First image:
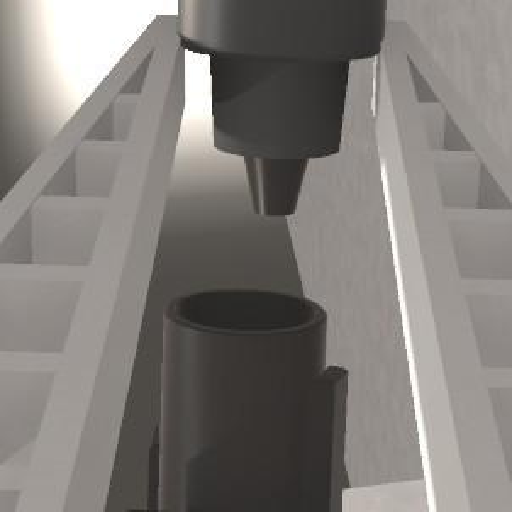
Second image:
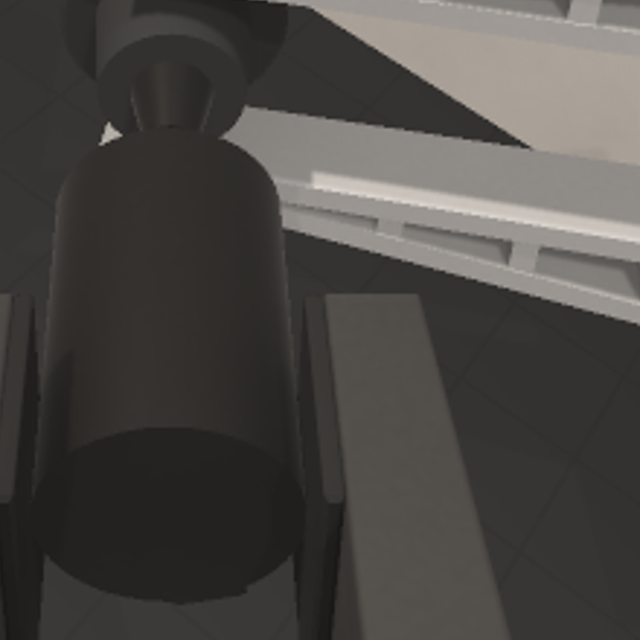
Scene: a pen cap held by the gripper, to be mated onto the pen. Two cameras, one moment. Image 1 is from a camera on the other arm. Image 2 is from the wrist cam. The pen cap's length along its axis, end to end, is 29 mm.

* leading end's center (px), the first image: [245, 309]
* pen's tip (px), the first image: [274, 211]
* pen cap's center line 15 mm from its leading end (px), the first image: [241, 438]
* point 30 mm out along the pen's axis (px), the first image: [264, 468]
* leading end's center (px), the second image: [168, 211]
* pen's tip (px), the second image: [170, 145]
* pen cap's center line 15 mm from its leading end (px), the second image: [168, 352]
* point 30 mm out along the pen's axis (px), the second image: [164, 416]
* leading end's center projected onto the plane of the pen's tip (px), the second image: [170, 121]
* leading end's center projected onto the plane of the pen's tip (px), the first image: [248, 209]
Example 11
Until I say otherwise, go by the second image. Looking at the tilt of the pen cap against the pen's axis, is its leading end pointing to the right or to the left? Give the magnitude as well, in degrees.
1° left
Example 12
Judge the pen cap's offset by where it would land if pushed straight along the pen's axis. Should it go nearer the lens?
No
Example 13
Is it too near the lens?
Yes
